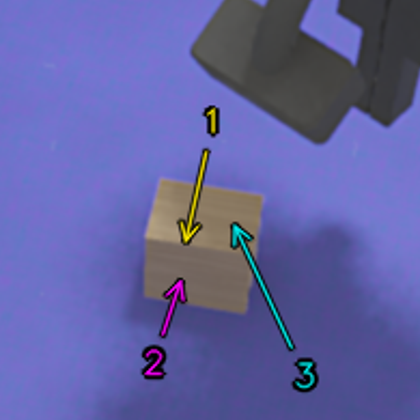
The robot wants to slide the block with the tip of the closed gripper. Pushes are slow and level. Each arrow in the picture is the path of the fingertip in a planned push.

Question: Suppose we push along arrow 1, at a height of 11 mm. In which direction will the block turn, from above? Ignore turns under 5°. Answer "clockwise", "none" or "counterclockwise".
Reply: counterclockwise
